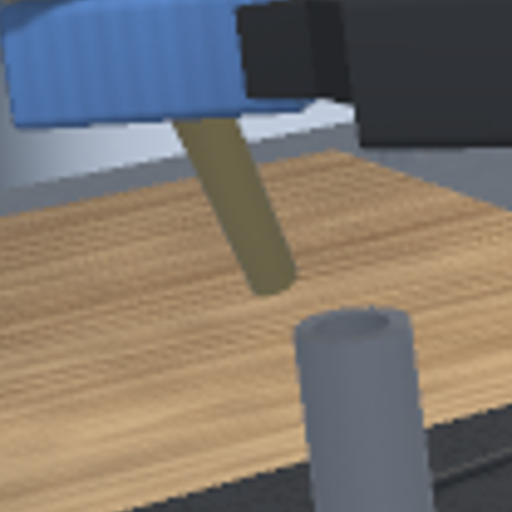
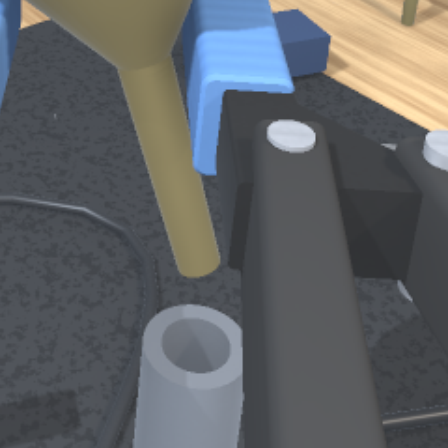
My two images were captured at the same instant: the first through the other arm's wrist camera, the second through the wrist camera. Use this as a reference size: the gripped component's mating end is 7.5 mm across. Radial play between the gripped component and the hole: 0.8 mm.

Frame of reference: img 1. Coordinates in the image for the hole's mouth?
(351, 324)

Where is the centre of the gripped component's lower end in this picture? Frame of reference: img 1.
(275, 281)

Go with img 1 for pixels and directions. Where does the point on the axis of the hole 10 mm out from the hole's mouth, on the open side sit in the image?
(341, 241)

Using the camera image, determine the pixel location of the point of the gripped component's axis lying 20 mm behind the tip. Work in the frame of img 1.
(213, 140)

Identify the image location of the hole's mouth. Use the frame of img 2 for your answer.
(196, 344)

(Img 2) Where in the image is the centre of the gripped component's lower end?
(199, 263)

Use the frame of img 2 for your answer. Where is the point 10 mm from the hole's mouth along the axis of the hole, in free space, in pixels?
(203, 282)

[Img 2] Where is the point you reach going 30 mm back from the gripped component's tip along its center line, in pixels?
(144, 63)

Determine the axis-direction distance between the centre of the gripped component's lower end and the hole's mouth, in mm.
5 mm

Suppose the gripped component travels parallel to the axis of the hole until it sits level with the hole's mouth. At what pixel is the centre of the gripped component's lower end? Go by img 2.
(195, 294)

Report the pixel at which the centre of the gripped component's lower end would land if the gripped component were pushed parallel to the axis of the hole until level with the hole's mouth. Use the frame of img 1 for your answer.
(280, 325)

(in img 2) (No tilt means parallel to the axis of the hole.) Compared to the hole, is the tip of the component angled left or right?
Right.

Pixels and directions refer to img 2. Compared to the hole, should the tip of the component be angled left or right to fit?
Left.

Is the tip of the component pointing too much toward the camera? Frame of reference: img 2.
Yes

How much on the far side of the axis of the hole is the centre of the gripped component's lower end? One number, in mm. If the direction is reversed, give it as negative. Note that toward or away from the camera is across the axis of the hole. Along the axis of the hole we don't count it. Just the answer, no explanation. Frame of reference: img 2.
9

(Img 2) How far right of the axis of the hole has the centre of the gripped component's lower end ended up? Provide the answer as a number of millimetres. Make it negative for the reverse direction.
-1

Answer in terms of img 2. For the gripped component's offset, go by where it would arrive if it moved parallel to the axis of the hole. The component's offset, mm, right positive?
-1 mm

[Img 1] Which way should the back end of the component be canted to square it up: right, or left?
It should be canted right.

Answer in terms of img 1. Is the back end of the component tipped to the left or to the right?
left
